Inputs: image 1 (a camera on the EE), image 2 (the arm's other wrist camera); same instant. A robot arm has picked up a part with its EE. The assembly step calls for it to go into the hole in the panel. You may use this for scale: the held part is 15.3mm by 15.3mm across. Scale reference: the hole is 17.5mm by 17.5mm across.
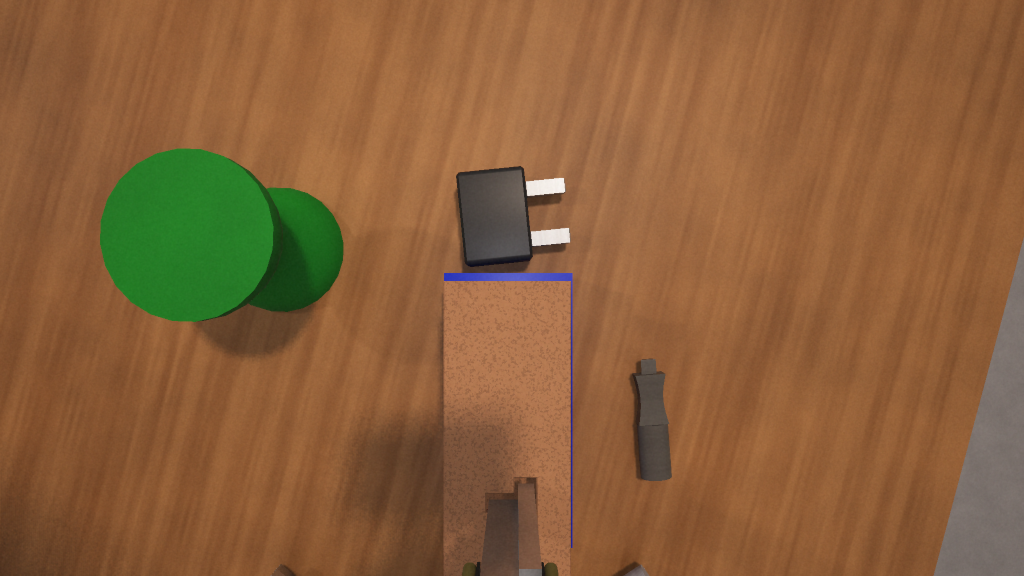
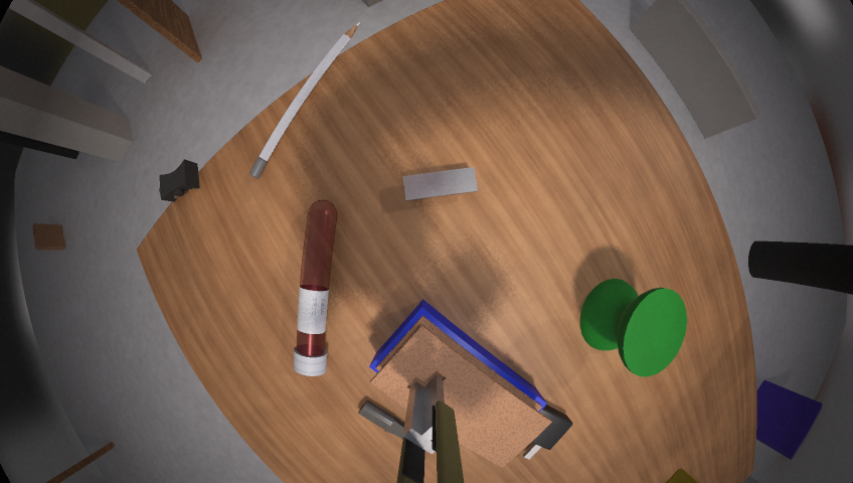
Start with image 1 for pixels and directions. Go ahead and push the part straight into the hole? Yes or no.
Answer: Yes. It's lined up and straight, so guide it straight in.
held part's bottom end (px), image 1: [511, 505]
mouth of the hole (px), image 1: [511, 503]
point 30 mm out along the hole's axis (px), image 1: [510, 558]
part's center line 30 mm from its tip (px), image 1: [510, 561]
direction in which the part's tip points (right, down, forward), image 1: [0.00, 0.00, 1.00]
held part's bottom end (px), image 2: [430, 386]
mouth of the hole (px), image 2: [430, 385]
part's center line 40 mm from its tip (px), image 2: [429, 428]
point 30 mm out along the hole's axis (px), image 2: [429, 414]
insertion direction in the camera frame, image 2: [0.00, 0.00, 1.00]
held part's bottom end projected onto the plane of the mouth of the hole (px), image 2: [430, 385]
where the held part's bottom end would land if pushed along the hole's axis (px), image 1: [511, 503]
